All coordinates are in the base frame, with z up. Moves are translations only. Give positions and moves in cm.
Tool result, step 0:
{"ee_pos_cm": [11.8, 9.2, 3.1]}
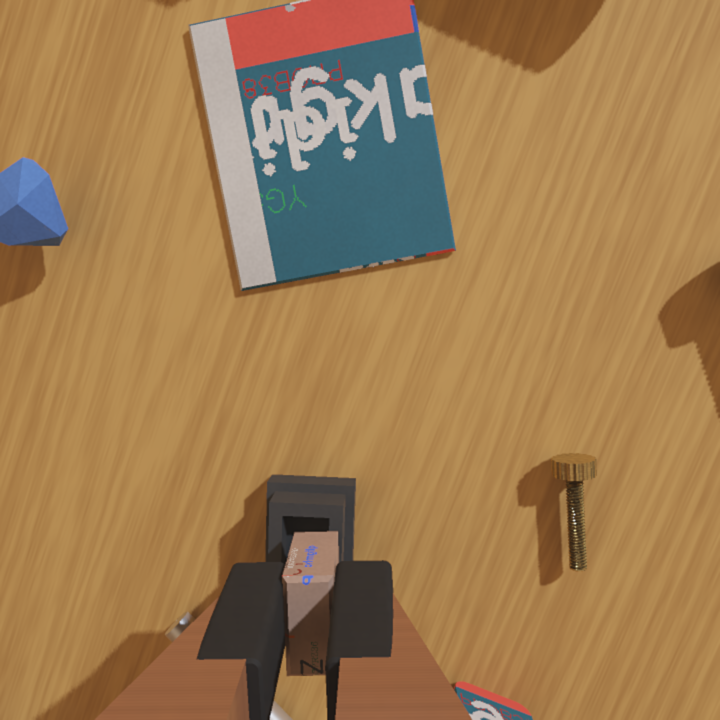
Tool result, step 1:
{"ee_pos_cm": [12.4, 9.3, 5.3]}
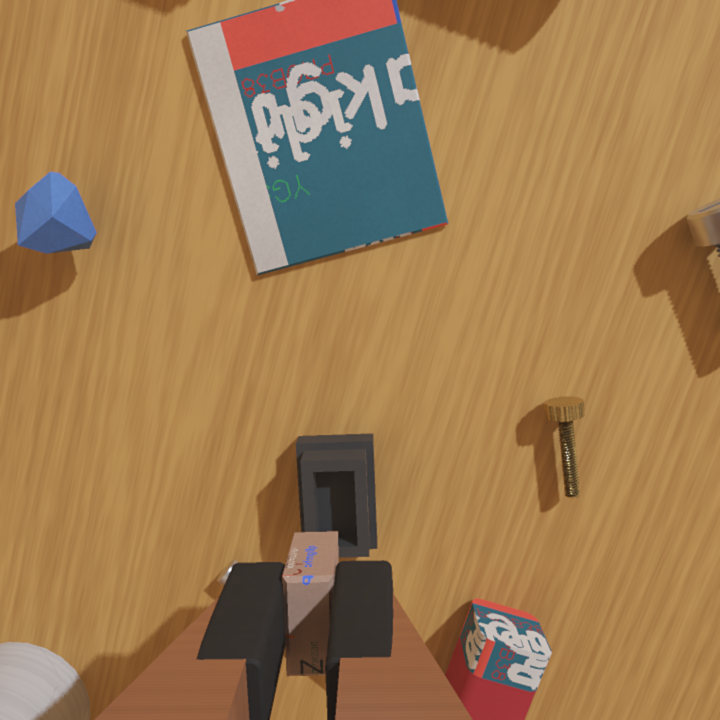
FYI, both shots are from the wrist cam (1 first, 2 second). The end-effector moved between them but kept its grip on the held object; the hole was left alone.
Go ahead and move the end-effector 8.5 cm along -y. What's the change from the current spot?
[0.0, -8.5, 0.0]
